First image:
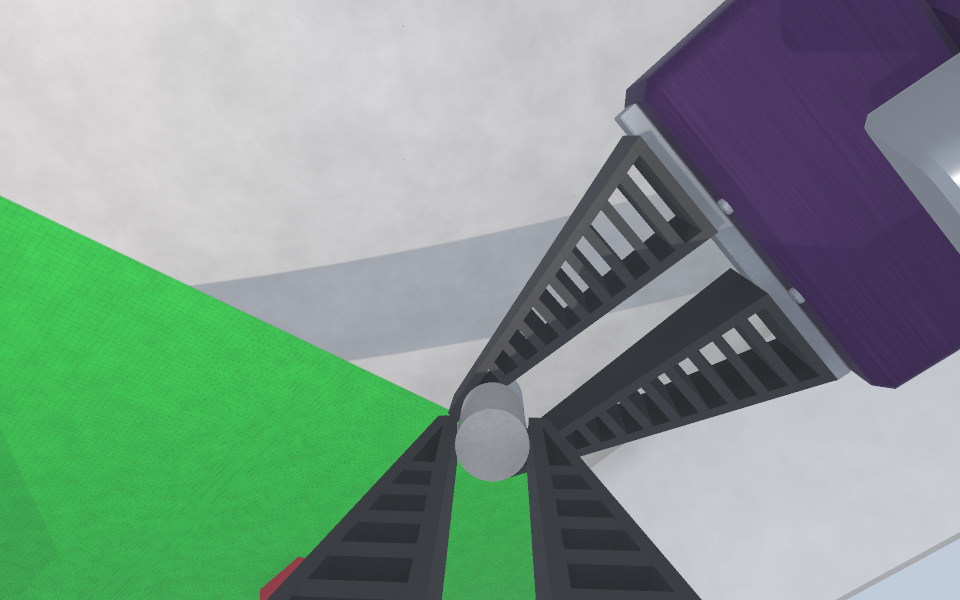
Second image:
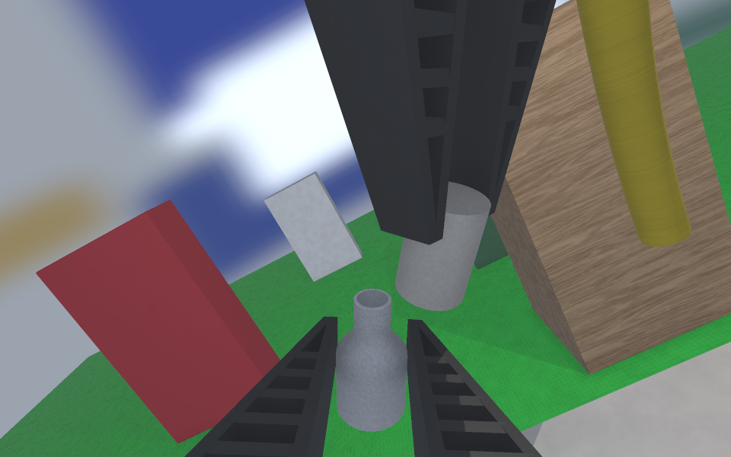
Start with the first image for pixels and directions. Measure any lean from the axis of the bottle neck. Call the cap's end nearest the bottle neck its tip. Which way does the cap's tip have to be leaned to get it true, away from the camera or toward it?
Toward
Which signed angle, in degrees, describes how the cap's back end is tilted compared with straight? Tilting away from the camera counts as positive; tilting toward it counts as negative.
-9°
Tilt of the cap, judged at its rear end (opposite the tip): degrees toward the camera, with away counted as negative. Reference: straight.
9°
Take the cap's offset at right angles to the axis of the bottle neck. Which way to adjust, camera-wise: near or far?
Far.
